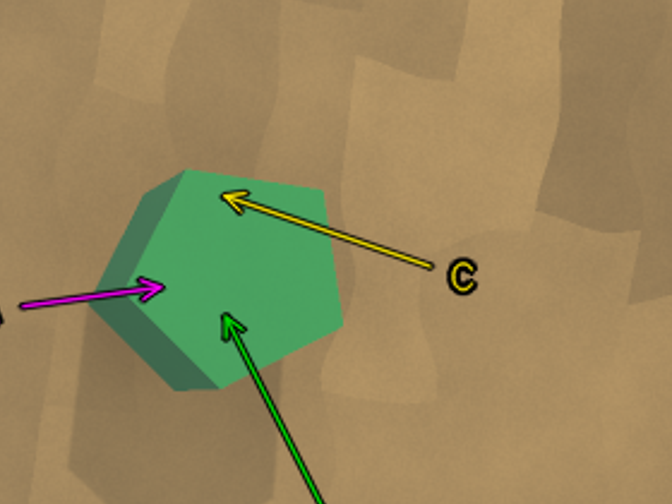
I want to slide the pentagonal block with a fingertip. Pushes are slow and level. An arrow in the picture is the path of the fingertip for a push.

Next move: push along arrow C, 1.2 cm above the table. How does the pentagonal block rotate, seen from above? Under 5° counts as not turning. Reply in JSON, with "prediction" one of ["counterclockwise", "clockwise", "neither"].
{"prediction": "counterclockwise"}

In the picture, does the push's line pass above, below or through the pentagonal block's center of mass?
Above it

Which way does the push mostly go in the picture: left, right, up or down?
left
